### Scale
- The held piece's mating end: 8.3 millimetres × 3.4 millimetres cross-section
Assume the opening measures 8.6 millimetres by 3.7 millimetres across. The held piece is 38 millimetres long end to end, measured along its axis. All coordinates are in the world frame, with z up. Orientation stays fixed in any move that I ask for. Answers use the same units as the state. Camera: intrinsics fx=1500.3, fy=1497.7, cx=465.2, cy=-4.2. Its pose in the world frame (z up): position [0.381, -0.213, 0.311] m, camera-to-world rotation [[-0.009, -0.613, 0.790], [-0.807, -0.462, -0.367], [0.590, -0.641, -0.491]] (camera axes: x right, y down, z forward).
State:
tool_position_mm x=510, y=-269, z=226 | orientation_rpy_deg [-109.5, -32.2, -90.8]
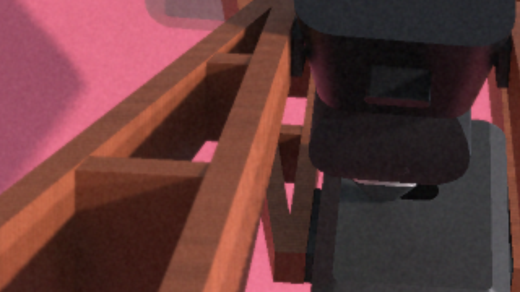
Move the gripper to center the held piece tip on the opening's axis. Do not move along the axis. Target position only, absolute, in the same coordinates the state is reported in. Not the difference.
x=512, y=-271, z=227
